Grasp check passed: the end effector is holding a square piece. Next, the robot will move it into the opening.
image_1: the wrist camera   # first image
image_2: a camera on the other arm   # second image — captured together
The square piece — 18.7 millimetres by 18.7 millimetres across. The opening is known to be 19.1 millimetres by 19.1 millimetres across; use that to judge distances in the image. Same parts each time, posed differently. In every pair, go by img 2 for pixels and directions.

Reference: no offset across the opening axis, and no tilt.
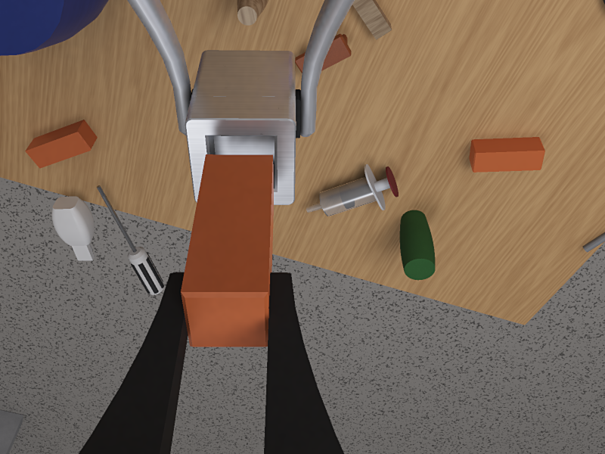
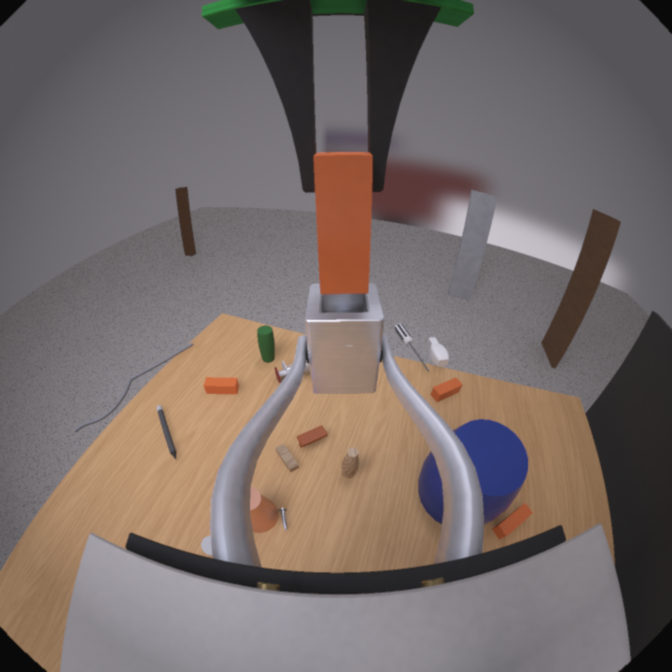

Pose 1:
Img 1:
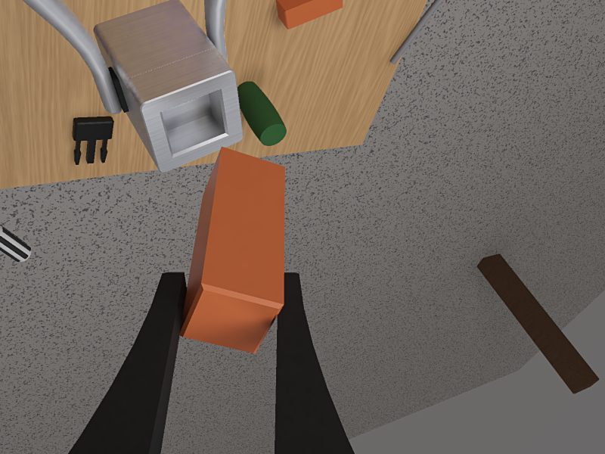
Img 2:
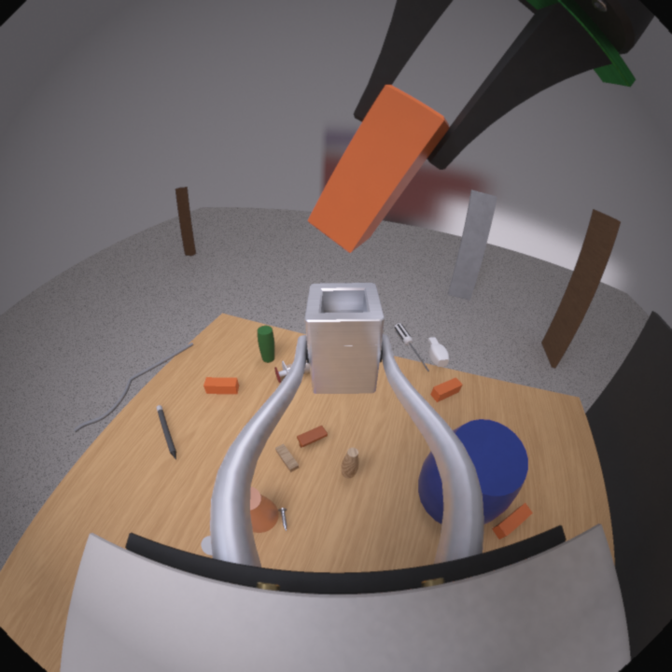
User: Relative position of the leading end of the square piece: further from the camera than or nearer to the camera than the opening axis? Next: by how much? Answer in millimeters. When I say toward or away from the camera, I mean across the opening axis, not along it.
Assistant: Nearer, 4.4 mm

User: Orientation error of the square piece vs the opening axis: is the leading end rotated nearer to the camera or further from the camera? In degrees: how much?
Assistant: Further, 14 degrees

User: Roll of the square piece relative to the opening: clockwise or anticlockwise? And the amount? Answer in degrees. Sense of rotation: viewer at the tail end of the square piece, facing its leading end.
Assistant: Clockwise, 26 degrees

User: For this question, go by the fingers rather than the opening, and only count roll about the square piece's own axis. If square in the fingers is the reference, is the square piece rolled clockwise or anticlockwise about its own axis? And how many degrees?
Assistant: Clockwise, 21 degrees

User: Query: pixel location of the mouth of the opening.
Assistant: (343, 299)

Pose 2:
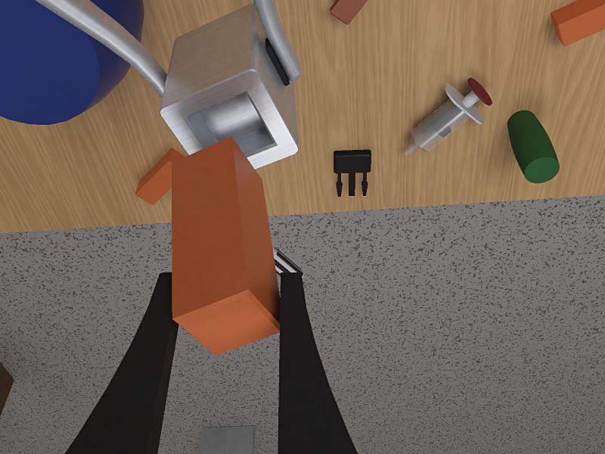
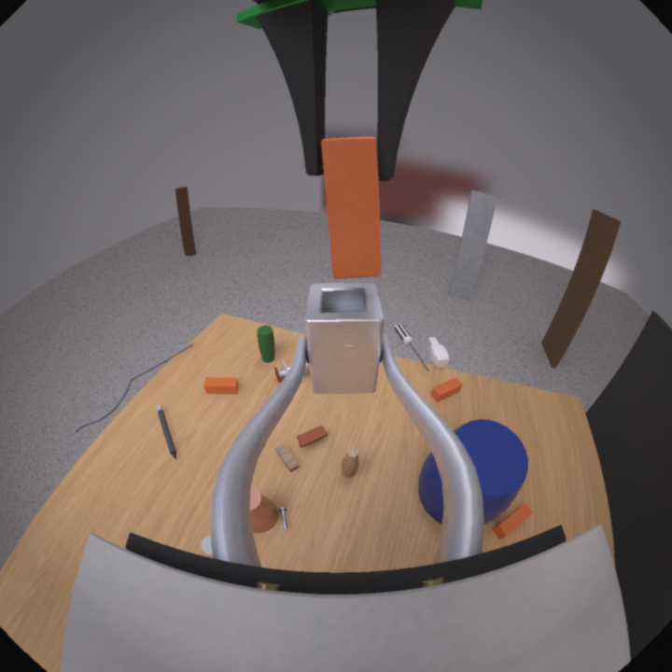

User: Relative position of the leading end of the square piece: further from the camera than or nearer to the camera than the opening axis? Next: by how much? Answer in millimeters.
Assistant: Further, 2.6 mm

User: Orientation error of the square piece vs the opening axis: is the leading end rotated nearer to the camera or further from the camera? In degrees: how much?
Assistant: Nearer, 6 degrees

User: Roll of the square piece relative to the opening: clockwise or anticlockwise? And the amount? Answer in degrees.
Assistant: 0 degrees

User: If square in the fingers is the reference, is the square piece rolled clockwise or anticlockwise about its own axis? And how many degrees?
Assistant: Anticlockwise, 25 degrees

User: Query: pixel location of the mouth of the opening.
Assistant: (343, 299)
